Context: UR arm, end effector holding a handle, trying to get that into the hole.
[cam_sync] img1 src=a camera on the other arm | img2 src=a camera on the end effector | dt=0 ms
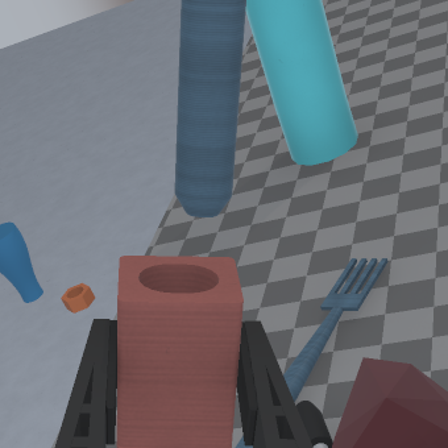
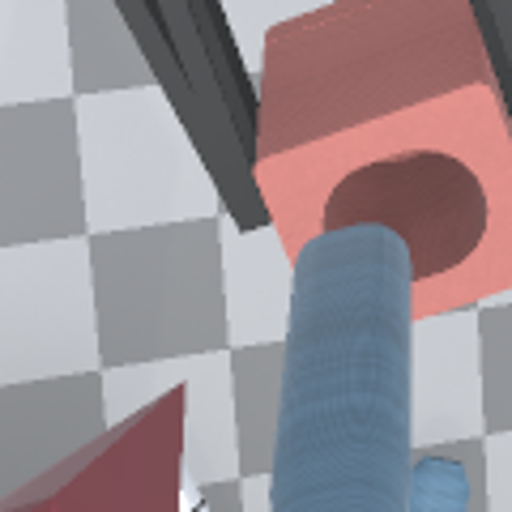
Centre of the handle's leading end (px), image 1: (202, 211)
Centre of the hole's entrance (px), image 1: (178, 278)
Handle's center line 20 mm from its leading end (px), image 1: (207, 113)
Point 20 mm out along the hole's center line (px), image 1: (182, 188)
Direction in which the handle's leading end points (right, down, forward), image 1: [-0.02, 0.84, 0.54]
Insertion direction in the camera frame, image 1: [-0.02, 0.88, 0.47]
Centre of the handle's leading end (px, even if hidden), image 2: (353, 254)
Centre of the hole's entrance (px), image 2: (404, 218)
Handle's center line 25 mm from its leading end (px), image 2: (348, 346)
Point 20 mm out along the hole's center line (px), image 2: (408, 298)
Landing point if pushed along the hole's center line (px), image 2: (352, 188)
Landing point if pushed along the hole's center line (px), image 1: (198, 289)
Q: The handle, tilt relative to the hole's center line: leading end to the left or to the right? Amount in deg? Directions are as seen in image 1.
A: 0.0°
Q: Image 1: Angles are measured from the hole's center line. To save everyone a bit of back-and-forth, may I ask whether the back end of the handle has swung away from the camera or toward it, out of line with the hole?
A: Toward
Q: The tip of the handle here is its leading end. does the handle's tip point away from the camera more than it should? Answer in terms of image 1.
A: yes
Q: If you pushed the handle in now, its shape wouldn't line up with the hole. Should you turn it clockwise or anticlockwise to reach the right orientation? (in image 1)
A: Turn it anticlockwise.
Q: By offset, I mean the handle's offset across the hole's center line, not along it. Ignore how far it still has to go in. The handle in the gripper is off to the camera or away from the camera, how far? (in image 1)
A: To the camera, 5 mm.
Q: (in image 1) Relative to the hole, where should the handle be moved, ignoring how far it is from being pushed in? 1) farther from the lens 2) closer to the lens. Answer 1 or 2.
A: 1
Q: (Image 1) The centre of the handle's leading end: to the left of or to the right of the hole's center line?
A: Right
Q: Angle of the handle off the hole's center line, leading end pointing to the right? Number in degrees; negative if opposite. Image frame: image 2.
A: +1.0
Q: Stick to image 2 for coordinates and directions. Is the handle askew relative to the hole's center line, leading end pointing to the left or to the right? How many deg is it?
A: Right, 1.0°
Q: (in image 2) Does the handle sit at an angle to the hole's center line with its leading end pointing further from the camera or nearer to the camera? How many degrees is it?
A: Further, 4.2°
